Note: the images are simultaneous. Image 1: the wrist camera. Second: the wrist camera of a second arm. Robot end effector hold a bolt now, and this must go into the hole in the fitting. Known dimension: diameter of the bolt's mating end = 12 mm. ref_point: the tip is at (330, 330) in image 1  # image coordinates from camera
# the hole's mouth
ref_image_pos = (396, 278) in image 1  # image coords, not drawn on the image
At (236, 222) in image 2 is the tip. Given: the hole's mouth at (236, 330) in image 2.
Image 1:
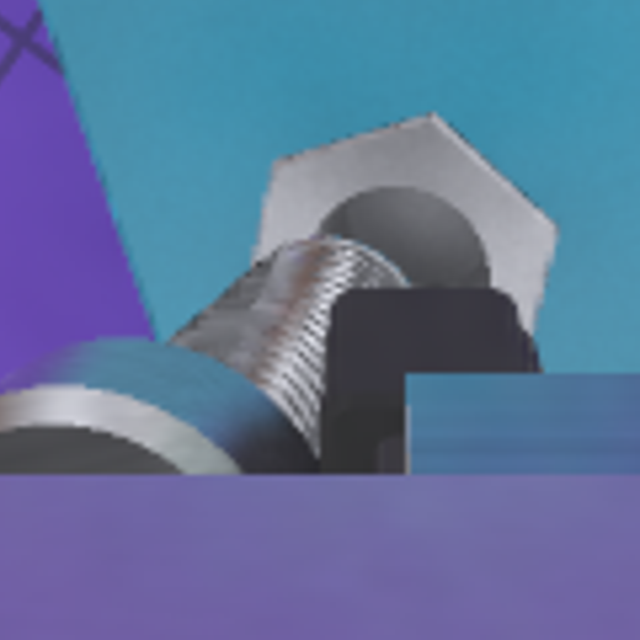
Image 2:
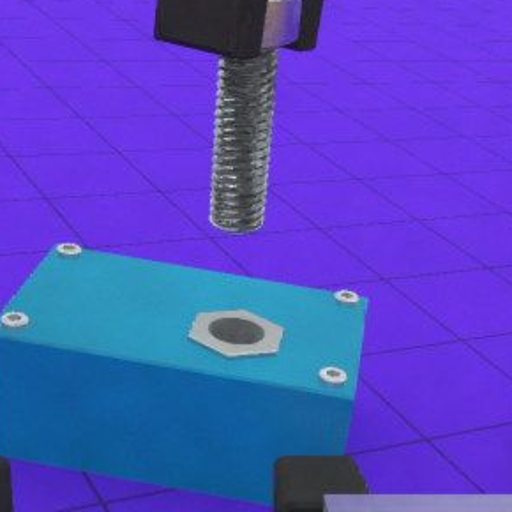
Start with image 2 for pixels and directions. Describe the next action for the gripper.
Swing the bolt's tail end 2.1° right and 5.3° away from the camera, pivoting on its tip. Move the bolt 2.9 mm right and 0.5 mm away from the camera. Then guide it straight in.
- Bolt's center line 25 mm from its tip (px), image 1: (224, 447)
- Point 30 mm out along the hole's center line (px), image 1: (350, 386)
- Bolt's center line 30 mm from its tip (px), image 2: (246, 82)
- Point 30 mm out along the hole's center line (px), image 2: (251, 205)
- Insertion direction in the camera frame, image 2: [-0.12, 0.81, 0.58]
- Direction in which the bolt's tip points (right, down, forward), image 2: [-0.08, 0.76, 0.65]
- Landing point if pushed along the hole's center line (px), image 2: (224, 330)
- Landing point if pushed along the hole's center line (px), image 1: (373, 244)

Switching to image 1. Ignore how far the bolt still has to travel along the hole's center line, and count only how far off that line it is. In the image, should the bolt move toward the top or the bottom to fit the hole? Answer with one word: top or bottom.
bottom

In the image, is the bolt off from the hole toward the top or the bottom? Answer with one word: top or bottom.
top

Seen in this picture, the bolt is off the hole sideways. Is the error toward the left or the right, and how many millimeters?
Toward the left, 1.6 mm

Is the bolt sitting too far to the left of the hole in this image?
Yes
